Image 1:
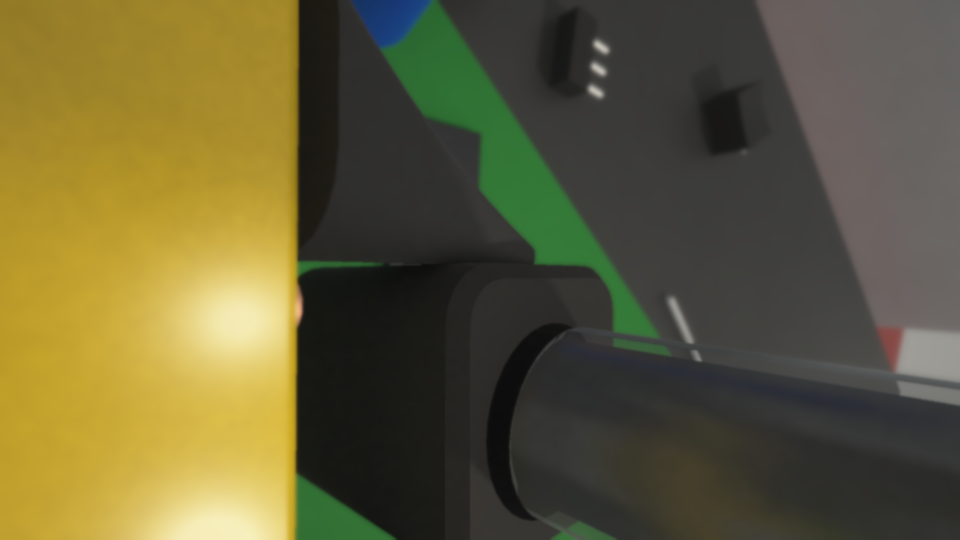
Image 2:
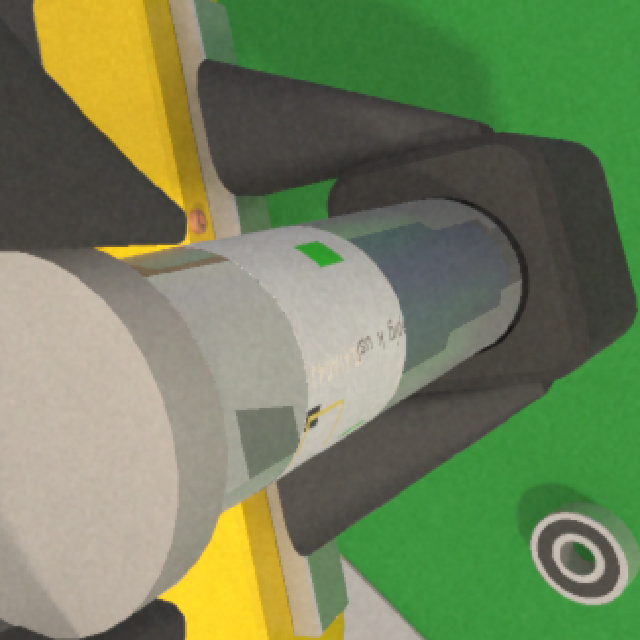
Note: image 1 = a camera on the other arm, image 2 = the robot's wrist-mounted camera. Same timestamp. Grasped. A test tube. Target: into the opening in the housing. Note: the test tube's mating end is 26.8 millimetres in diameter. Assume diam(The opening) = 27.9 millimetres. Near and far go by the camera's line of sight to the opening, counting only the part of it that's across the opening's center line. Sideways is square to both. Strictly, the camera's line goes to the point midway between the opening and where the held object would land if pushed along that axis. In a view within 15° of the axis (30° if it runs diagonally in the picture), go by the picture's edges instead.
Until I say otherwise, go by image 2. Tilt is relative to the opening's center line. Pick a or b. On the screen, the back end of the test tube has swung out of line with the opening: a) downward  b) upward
a

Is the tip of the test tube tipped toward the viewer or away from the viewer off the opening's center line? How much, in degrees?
Toward, 1 degree

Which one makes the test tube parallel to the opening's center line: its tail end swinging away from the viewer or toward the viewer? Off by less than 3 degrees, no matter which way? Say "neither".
neither
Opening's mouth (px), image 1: x=552, y=418
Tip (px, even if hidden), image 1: x=567, y=420
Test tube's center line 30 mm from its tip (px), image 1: x=821, y=500
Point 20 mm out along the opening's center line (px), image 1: x=692, y=454
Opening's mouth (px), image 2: x=441, y=277
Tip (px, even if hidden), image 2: x=438, y=277
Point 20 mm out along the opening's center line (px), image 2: x=399, y=288
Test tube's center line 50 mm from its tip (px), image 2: x=309, y=327
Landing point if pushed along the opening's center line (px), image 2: x=443, y=276
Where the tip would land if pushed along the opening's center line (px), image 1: x=553, y=416
